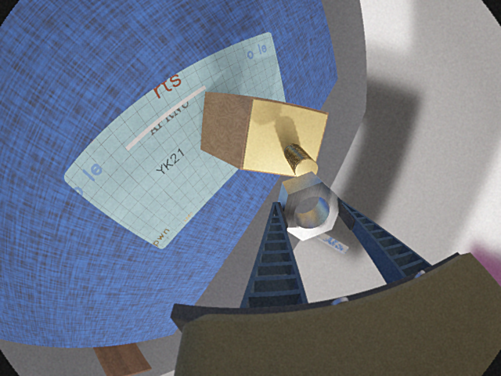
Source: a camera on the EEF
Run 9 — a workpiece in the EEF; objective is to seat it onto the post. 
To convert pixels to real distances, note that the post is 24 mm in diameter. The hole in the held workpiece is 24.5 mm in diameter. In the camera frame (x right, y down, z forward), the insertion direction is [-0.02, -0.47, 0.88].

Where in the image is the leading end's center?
(303, 199)
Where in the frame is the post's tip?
(306, 170)
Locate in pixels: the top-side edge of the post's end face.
(307, 159)
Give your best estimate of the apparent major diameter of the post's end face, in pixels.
23
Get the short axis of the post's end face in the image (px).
20
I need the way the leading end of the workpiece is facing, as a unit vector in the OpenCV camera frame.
[-0.02, -0.40, 0.92]
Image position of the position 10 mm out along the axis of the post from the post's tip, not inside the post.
(309, 174)
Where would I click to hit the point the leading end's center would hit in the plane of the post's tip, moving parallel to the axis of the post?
(291, 175)
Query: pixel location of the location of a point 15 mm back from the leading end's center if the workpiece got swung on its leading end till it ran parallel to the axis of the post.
(309, 210)
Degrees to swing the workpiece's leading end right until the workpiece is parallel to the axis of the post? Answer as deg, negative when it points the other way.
0
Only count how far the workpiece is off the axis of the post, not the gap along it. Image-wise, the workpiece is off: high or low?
Low
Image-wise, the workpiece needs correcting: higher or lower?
Higher
